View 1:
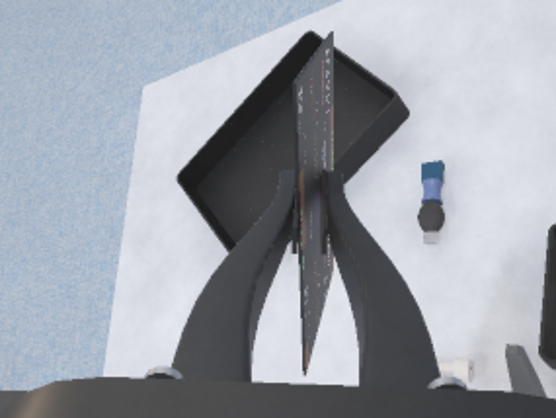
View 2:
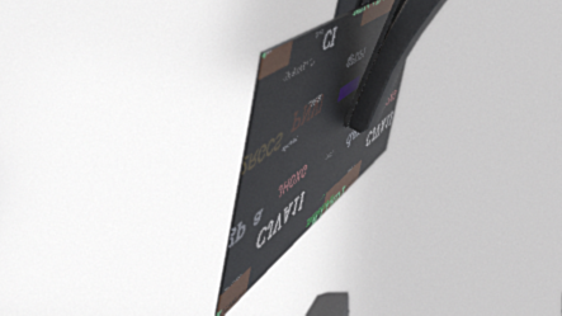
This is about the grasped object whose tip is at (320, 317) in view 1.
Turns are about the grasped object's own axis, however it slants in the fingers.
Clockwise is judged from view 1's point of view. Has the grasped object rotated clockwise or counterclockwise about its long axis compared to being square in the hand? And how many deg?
clockwise, 10°
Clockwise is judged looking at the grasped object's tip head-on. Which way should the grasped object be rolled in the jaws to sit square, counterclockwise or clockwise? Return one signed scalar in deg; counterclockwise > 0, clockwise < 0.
-10
